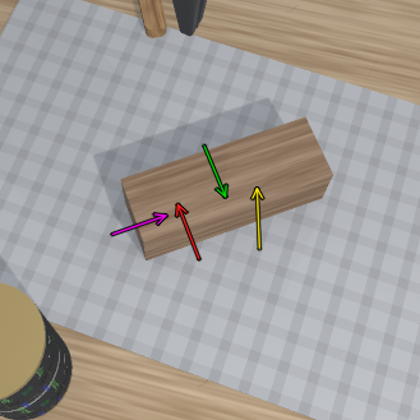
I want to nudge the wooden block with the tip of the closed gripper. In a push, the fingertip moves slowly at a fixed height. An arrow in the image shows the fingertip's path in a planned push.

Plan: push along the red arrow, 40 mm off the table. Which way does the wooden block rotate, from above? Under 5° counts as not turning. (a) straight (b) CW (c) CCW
b
